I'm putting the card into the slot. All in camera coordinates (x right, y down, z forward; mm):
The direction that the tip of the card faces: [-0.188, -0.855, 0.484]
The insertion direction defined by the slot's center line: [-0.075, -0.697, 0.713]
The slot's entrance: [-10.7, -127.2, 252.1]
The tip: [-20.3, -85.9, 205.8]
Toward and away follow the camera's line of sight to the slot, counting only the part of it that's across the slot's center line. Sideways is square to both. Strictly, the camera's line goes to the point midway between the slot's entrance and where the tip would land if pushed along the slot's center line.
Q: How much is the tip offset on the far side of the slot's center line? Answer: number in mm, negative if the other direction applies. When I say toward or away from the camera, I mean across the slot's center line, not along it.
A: -3
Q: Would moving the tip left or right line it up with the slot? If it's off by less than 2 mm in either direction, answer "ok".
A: Right
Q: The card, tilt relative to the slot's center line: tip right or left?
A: Left
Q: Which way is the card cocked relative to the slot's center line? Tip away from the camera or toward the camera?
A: Toward
